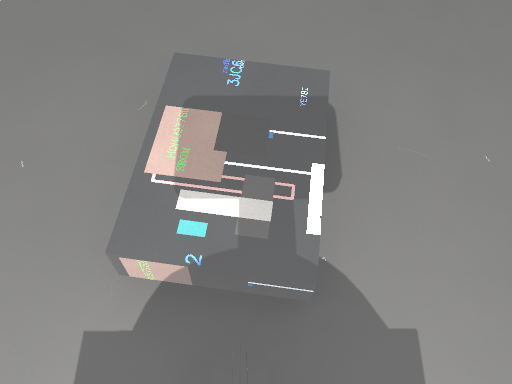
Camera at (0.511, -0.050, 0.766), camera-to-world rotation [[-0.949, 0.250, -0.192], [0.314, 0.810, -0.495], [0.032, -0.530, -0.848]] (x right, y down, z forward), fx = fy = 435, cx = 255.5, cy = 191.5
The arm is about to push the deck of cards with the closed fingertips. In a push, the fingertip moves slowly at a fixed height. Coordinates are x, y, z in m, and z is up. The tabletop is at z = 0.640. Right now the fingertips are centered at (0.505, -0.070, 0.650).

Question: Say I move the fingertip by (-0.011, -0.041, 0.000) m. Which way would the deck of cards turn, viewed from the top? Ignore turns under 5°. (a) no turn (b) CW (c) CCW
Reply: a
